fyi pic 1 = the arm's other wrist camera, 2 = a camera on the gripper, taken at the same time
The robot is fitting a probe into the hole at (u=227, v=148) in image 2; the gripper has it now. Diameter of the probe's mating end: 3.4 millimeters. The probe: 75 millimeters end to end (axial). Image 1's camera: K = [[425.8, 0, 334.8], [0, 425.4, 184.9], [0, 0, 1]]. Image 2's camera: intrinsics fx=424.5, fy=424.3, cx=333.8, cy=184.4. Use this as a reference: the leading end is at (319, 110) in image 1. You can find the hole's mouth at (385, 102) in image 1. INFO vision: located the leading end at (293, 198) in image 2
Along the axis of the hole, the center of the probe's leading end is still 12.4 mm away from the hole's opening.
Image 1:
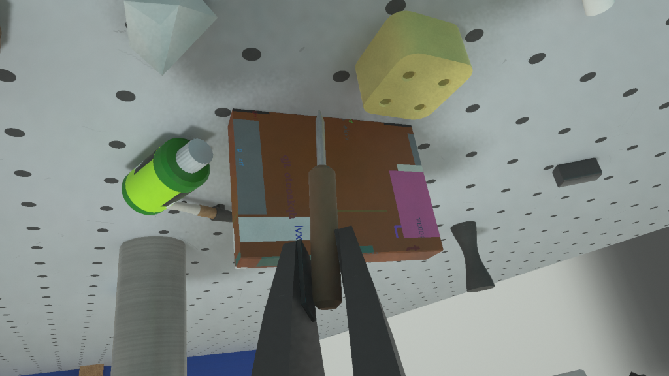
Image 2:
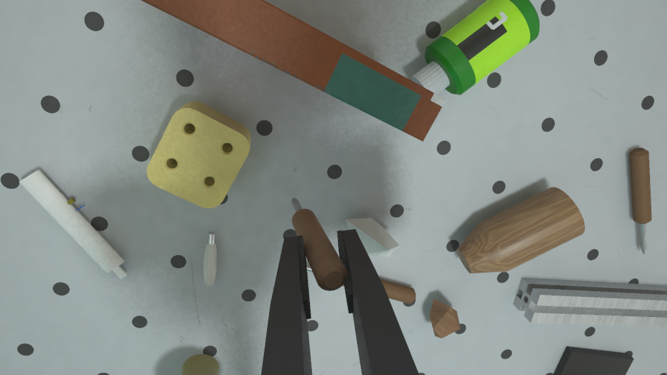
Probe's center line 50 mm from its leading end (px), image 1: (324, 234)
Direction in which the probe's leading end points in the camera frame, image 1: [-0.05, -0.92, 0.39]
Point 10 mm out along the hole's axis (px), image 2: (225, 153)
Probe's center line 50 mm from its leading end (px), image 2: (316, 244)
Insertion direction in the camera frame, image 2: [-0.16, -0.32, 0.93]
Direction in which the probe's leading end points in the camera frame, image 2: [-0.25, -0.30, 0.92]
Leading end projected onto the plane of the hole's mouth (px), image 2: (291, 189)
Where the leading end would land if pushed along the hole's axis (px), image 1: (315, 84)
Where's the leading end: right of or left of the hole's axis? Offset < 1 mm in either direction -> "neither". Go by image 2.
Right
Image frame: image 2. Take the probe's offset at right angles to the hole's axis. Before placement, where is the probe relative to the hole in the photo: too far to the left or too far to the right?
It's too far to the right.
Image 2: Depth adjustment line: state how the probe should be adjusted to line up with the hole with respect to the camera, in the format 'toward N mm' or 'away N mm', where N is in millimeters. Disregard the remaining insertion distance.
toward 19.4 mm
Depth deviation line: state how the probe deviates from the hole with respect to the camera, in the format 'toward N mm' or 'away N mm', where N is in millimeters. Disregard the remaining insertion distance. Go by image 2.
away 19.4 mm
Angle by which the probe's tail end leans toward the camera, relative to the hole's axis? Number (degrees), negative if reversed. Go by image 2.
1.3
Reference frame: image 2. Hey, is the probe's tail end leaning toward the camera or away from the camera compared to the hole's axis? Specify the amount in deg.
Toward, 1.3 degrees
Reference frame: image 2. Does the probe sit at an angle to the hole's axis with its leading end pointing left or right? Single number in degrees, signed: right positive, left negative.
-5.5
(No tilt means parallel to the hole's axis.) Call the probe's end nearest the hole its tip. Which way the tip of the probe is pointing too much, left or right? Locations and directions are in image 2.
It points too much to the left.
